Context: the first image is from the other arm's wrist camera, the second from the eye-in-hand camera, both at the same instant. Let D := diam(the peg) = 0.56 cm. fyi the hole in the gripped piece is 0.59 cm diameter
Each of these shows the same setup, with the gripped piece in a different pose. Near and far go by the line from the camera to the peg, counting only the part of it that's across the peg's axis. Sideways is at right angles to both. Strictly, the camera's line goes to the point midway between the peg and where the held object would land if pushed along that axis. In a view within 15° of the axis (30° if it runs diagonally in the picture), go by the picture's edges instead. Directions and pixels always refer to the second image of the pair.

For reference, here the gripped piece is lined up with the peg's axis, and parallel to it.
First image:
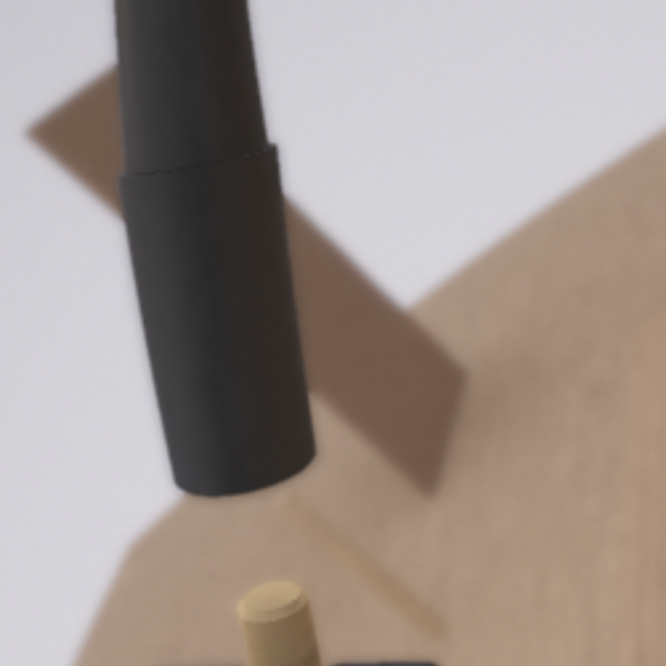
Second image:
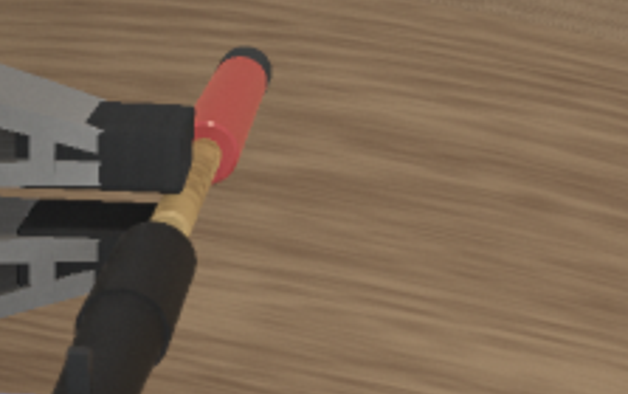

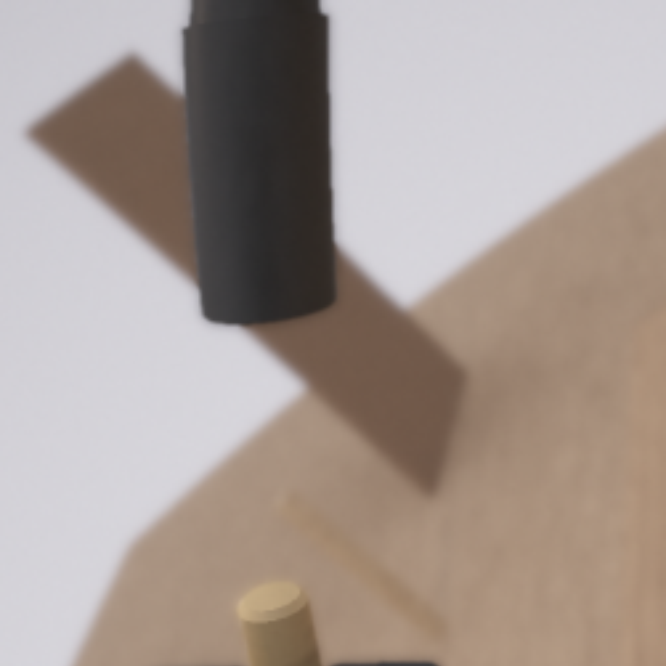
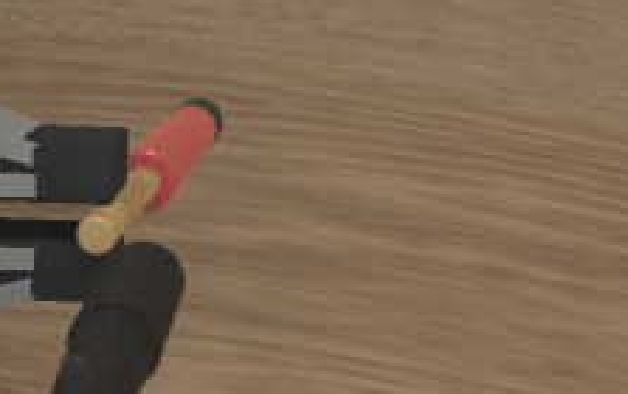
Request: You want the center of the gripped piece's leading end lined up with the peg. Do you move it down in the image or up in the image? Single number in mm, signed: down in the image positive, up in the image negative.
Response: -1.3

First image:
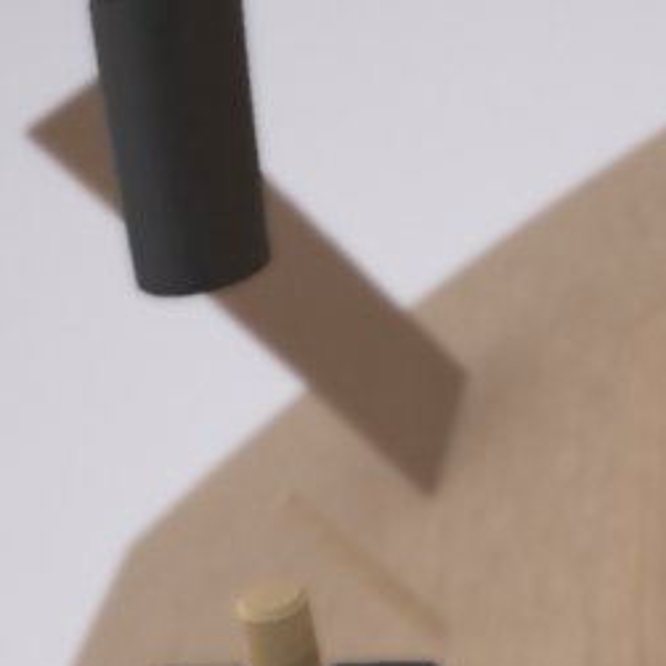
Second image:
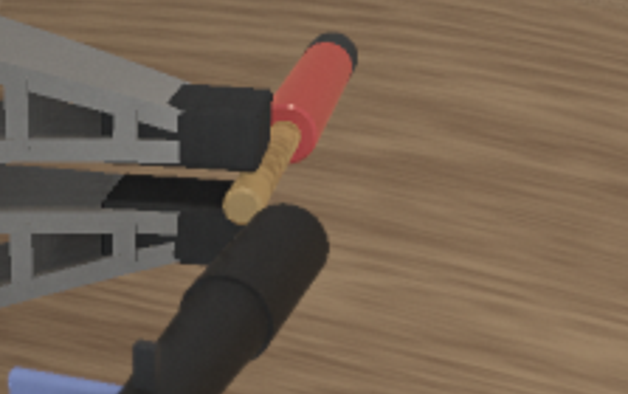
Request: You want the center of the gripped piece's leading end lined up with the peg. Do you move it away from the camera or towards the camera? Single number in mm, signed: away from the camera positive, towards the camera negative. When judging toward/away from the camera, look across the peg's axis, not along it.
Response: 7.7

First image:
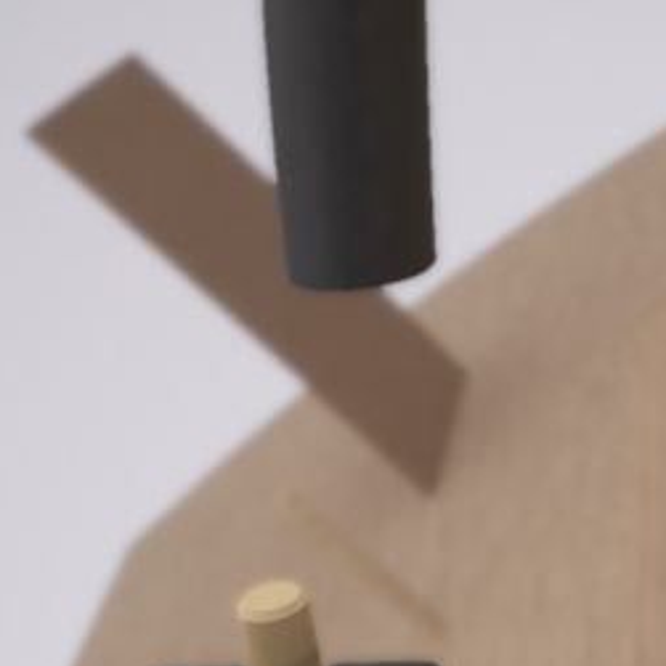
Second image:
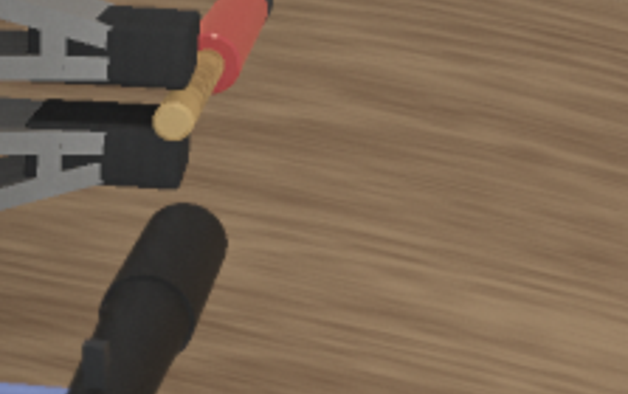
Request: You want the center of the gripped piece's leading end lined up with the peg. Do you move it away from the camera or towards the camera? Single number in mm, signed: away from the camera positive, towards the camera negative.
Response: -6.1

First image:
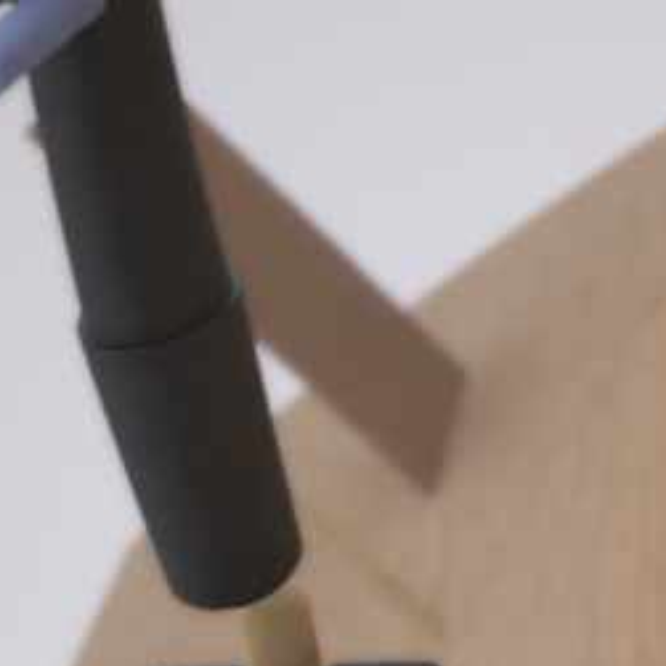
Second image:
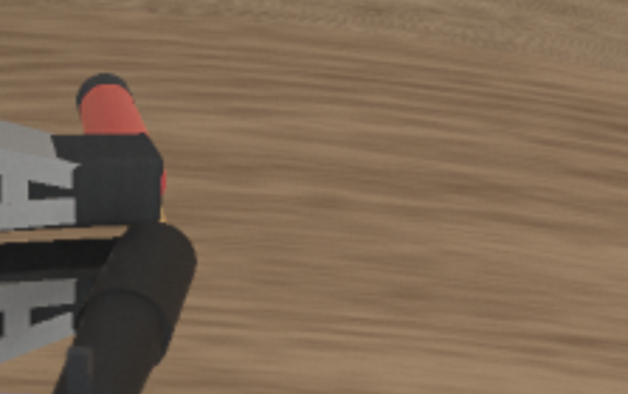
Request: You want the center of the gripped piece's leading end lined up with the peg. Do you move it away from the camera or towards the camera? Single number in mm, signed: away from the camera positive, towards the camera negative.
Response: 2.1

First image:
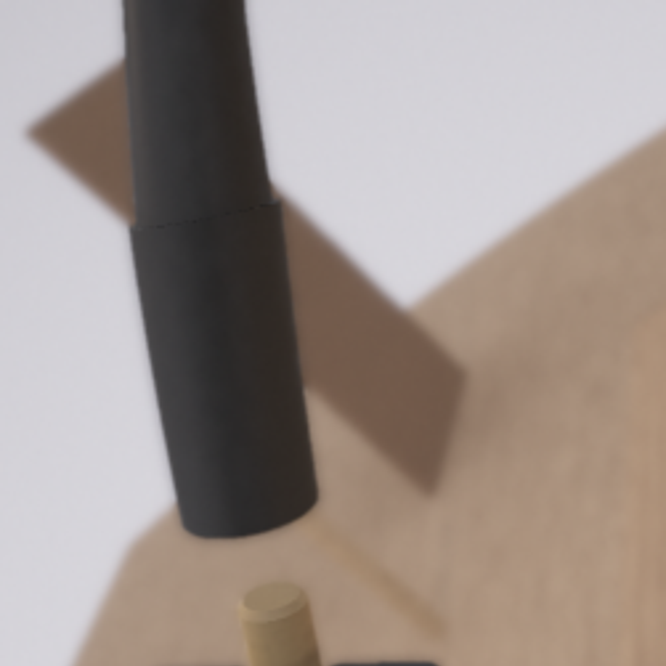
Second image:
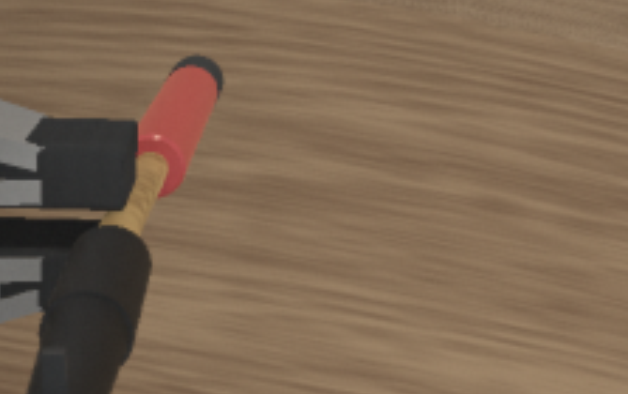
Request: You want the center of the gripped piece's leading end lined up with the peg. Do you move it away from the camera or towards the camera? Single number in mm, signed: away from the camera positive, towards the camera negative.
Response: 1.1
